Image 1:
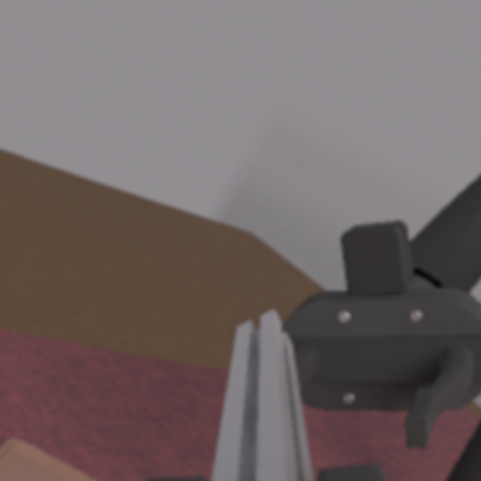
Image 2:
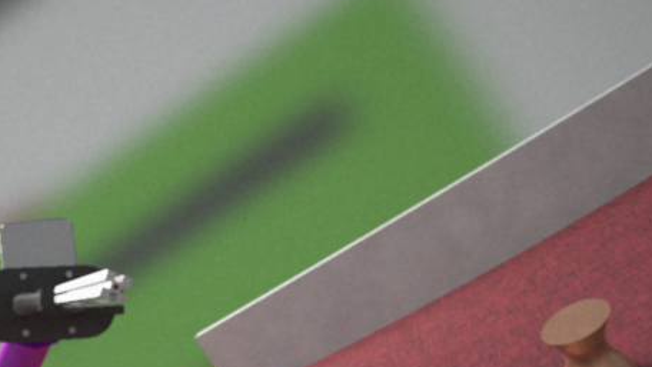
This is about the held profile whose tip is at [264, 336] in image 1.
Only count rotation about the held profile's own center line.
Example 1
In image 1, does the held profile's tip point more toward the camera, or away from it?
away
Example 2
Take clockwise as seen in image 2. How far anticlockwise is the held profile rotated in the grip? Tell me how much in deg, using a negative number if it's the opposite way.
-22
